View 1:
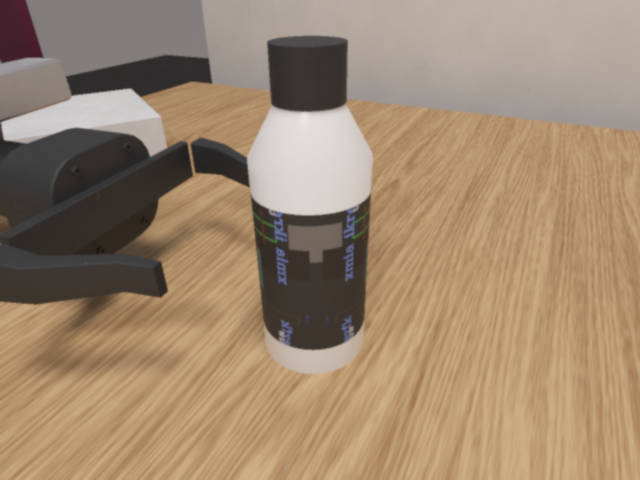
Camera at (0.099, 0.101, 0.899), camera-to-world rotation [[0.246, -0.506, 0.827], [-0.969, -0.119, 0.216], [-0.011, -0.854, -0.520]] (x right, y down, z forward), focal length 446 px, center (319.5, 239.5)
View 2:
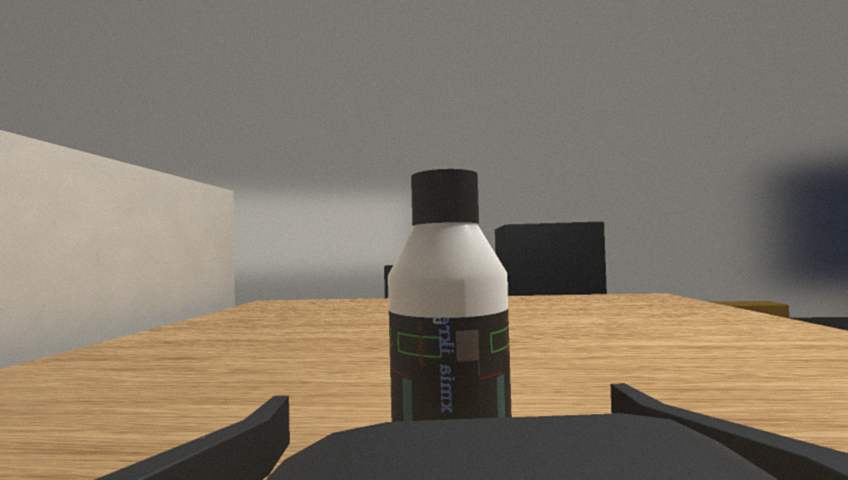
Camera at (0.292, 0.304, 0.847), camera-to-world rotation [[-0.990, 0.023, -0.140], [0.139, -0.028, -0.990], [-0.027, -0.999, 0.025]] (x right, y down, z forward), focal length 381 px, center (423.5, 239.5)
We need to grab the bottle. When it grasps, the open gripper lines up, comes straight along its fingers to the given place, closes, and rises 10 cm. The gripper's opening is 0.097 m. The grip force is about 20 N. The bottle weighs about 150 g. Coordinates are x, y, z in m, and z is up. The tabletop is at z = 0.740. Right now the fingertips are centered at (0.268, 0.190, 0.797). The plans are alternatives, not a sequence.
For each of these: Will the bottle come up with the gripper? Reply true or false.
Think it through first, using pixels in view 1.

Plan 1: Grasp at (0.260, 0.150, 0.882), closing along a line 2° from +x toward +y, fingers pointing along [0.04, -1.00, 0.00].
Open fingertips: (249, 50) and (326, 15)
Their height above the table: 0.142 m
Way in: clear.
The fingers overlap it by 0.011 m from their tips.
Width at the pads: 0.026 m
Once gripped, the pads press on it about 15° from head-on.
Weight: about 150 g
Center of mass: (312, 236)
The pads can hold that.
Answer: true

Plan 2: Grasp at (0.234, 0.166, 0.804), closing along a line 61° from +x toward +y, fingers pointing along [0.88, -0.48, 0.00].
Open fingertips: (180, 214) and (340, 307)
Their height above the table: 0.064 m
Way in: clear.
Between the pads: nothing. They close 0.008 m short of it.
Answer: false

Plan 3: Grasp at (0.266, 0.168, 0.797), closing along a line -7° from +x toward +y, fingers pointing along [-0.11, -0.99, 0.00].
Open fingertips: (213, 288) and (310, 186)
Their height above the table: 0.057 m
Way in: clear.
The fingers overlap it by 0.003 m from their tips.
They only catch its edge, so the first finger pushes it aside.
Answer: false
